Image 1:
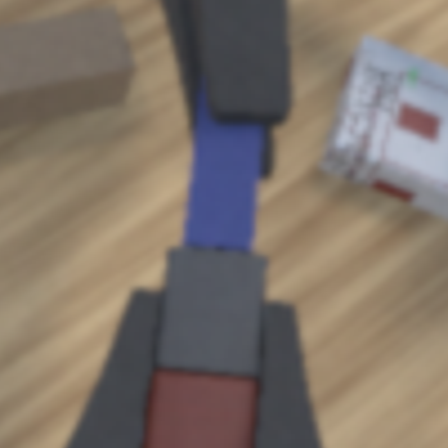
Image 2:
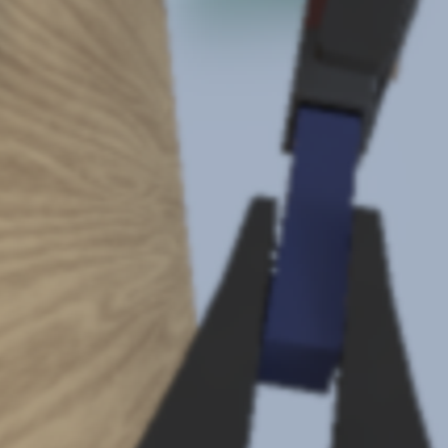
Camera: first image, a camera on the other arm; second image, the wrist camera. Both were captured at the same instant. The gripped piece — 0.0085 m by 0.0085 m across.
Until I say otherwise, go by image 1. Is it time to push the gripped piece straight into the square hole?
Yes. It's lined up and straight, so push it straight in.
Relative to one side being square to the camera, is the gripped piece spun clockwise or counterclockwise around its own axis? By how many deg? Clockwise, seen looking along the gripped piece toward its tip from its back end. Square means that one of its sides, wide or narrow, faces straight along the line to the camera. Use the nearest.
0°
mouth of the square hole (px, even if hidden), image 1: (215, 276)
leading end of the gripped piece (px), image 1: (215, 267)
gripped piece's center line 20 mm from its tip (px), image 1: (227, 142)
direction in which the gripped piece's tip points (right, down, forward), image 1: [-0.09, 0.84, -0.54]
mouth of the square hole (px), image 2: (326, 130)
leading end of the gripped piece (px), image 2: (325, 137)
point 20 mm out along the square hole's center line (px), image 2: (314, 229)
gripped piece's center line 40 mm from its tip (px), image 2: (298, 361)
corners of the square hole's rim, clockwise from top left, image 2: (298, 99), (364, 111), (352, 161), (289, 150)
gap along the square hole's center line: 1.3 mm
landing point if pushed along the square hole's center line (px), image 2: (326, 131)
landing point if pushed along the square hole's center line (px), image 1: (214, 276)
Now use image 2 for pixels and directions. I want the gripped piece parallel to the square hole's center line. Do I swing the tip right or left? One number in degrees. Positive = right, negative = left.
0
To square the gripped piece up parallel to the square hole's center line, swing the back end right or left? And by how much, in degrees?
0°
